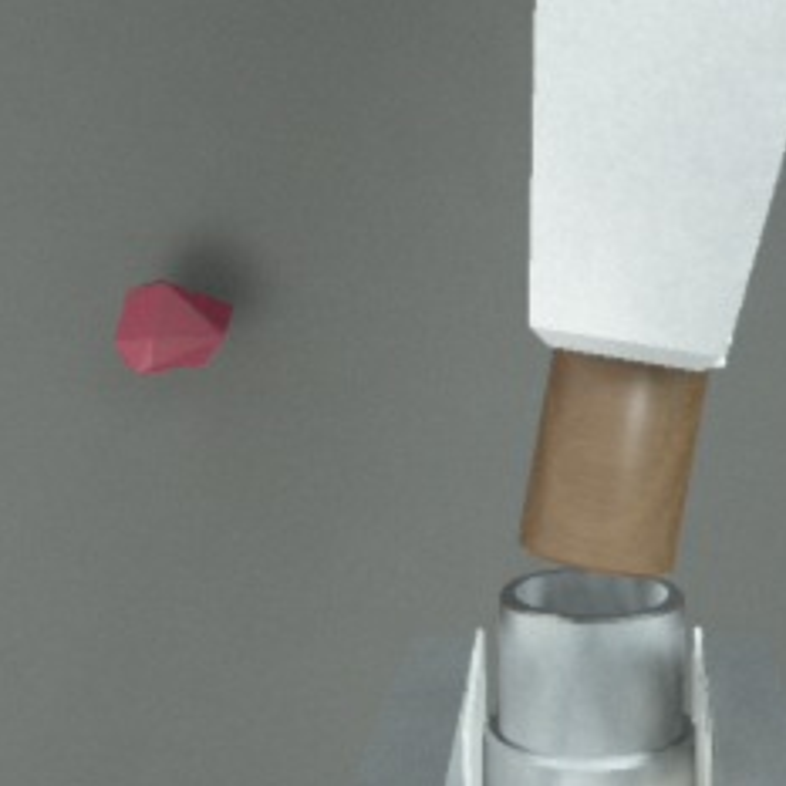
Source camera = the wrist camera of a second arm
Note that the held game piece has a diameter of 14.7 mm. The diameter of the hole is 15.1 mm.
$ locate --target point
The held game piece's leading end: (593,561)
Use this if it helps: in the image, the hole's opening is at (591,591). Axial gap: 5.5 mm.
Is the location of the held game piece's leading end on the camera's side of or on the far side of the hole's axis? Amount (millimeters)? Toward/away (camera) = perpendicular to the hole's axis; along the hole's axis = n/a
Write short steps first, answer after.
Leading end at (593,561), hole at (591,591)
Gap along the axis ≈ 5.5 mm
Pushed straight in, it lands at (593,619)
Its miss has a component of 27.5 px towards the camera
Scale that way ≈ 3.06 px/mm
Offset = 27.5 / 3.06 = 9.0 mm
=> 9.0 mm to the camera's side

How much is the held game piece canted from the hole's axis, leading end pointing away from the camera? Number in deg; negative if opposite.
-7

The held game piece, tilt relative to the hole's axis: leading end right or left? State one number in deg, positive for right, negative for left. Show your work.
Leading end at (593,561)
10 mm back along its center line: (613,454)
If it were straight, that would be at (594,454)
The difference has a component of 18.9 px right
At about 10.83 px/mm, that's 18.9 / 10.83 = 1.7 mm
Its tail end leans asin(1.7 / 10) = 10° that way, so its leading end points left
=> -10

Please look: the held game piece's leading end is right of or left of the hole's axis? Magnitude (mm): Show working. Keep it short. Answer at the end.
Leading end at (593,561), hole at (591,591)
Gap along the axis ≈ 5.5 mm
Pushed straight in, it lands at (593,619)
Its miss has a component of 1.7 px right
Scale that way ≈ 10.46 px/mm
Offset = 1.7 / 10.46 = 0.2 mm
=> 0.2 mm right
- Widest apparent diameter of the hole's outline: 153 px
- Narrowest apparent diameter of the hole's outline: 44 px
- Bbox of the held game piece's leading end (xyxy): [521, 544, 665, 578]
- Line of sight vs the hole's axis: 74°
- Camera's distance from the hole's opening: 16.7 cm
